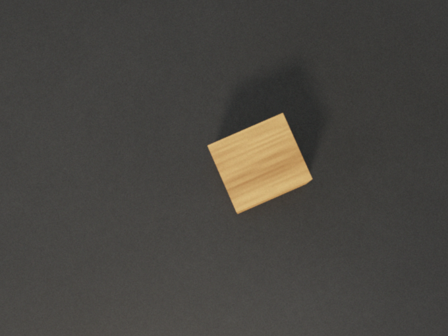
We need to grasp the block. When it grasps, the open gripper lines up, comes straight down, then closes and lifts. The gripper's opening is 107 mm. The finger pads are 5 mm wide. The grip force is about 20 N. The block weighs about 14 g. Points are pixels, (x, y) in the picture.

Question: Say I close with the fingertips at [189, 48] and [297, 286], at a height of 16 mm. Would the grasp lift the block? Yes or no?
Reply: Yes
